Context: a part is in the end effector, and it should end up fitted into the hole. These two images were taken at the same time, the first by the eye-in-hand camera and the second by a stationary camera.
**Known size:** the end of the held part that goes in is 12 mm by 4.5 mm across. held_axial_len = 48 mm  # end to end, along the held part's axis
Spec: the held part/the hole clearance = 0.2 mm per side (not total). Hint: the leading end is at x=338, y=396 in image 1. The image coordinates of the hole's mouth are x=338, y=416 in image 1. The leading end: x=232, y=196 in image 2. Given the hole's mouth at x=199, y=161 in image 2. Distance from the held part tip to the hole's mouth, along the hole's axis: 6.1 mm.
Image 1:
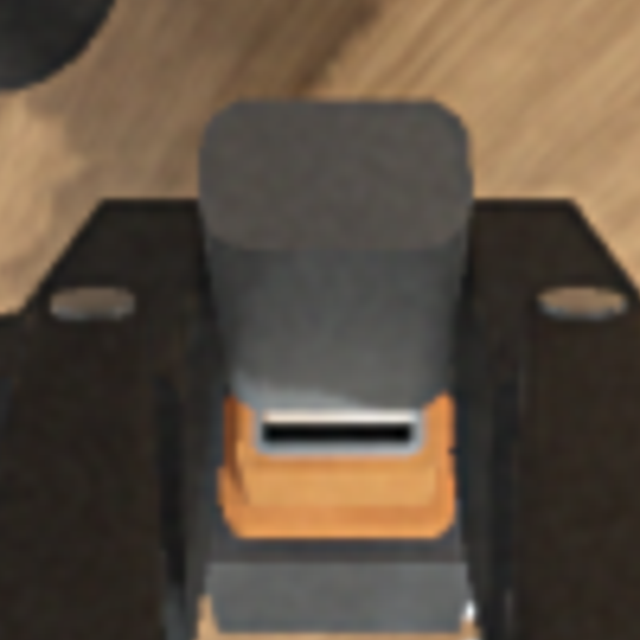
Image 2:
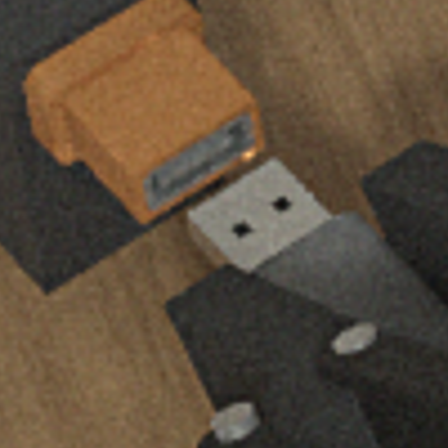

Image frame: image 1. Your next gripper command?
It's lined up and straight, so slide it straight in.
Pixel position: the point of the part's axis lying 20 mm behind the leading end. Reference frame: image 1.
x=337, y=319
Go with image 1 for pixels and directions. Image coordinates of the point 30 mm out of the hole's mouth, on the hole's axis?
x=337, y=300
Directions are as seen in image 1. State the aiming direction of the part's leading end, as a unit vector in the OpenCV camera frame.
[0.00, 0.32, 0.95]
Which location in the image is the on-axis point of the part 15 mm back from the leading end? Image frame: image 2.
x=315, y=283
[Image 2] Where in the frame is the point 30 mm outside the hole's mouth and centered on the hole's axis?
x=365, y=337
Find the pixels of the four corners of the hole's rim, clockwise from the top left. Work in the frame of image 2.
x=150, y=177, x=243, y=119, x=247, y=146, x=155, y=204
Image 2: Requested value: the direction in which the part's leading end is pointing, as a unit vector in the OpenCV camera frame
[-0.64, -0.65, 0.40]
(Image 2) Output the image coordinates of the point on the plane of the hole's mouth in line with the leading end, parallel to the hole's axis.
x=199, y=161
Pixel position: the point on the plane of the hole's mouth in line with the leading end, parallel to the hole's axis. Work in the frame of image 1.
x=338, y=416
